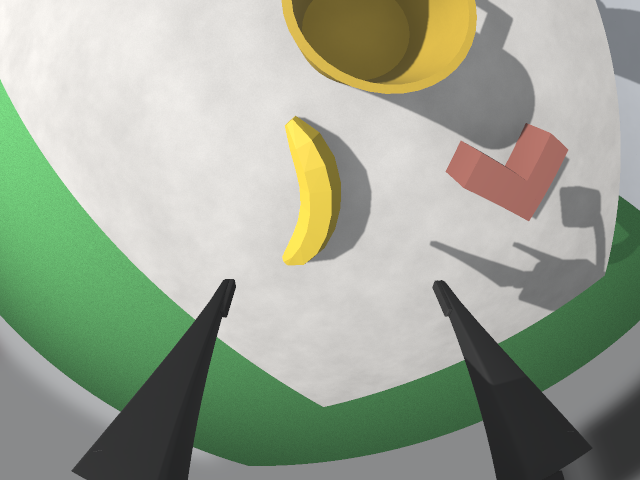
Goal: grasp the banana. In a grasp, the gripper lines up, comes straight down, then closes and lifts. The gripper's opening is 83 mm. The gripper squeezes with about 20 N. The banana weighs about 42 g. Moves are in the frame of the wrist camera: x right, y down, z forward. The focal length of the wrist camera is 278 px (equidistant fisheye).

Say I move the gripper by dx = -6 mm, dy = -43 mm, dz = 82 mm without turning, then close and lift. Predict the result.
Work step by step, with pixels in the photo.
Open fingertips: [262, 203] and [380, 206]
Their height above the table: 9 mm
Way in: clear.
The fingers overlap it by 15 mm from their tips.
Width at the pads: 27 mm
Once gripped, the pads press on it about 5° from head-on.
Weight: about 42 g
Center of mass: [312, 204], 6 mm horizontally from the middle of where it's gripped
The pads can hold that.
Answer: It's held firmly, and lifts cleanly.
